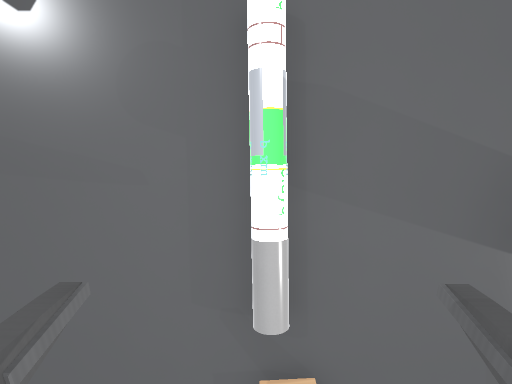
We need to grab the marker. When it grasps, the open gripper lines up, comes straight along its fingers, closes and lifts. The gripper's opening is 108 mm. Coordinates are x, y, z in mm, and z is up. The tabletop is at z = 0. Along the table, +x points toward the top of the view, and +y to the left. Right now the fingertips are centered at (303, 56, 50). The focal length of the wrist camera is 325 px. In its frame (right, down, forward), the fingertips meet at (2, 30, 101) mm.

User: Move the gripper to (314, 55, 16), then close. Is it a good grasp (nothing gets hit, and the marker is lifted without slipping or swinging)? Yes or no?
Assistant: No

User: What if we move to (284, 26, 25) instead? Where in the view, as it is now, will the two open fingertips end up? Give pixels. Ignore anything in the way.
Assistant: (200, 309) and (478, 311)

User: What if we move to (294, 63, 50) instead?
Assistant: (71, 314) and (414, 316)

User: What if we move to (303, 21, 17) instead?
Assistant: (215, 258) and (480, 259)
